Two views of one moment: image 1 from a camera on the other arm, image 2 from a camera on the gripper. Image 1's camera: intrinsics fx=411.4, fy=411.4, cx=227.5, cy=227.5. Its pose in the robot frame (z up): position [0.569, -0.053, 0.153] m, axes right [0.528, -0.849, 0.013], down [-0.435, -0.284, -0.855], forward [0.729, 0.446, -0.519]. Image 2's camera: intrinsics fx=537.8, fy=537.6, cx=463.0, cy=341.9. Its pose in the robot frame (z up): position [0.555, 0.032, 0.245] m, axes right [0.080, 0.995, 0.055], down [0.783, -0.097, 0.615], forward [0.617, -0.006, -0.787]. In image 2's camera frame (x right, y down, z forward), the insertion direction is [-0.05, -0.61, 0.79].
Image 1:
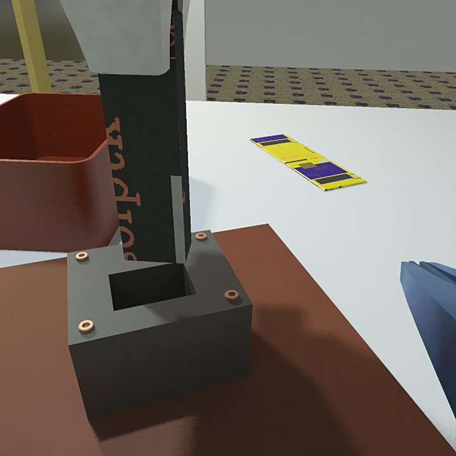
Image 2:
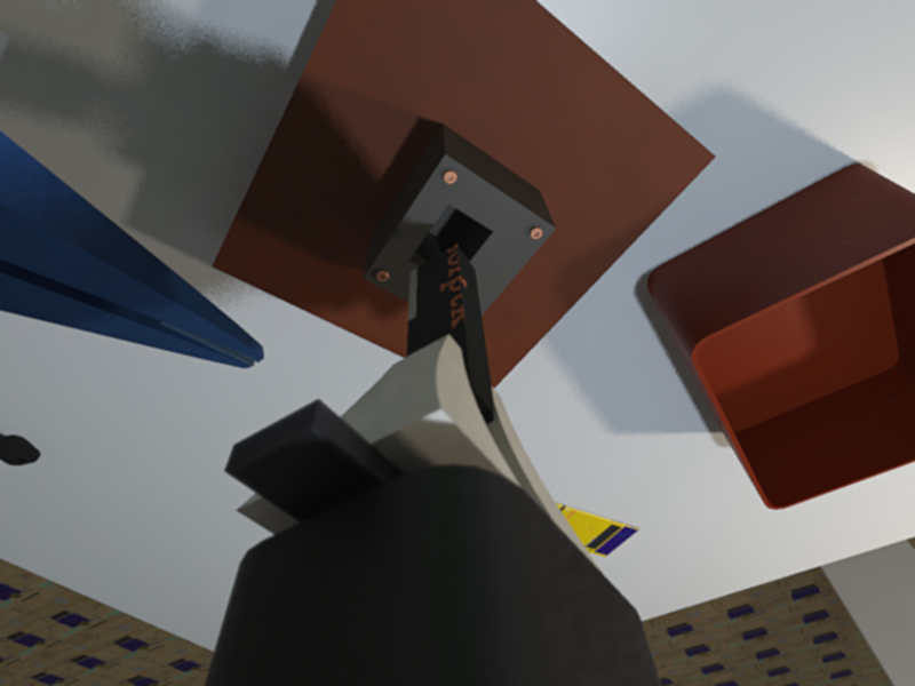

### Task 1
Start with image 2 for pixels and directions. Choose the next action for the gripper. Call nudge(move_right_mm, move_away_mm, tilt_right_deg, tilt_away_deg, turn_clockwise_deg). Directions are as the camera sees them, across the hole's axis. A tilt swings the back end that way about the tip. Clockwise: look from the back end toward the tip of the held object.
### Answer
nudge(3.4, -2.0, 0, 0, -23)
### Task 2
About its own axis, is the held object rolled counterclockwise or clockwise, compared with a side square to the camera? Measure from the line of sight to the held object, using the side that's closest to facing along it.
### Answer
Counterclockwise
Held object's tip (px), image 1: [159, 252]
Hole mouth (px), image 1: [151, 284]
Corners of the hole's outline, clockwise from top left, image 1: [108, 274], [183, 261], [196, 293], [113, 311]
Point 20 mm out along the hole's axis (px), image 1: [146, 236]
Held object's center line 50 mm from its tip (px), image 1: [145, 102]
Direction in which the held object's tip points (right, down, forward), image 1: [-0.01, 0.85, 0.52]
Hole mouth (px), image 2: [450, 246]
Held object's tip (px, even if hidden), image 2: [442, 269]
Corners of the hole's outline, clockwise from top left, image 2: [448, 203], [493, 231], [452, 284], [408, 260]
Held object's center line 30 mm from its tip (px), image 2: [445, 317]
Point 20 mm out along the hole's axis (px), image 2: [452, 273]
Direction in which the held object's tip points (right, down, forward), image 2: [-0.05, -0.61, 0.79]
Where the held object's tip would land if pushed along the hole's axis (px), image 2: [441, 251]
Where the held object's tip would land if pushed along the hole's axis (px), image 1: [162, 284]
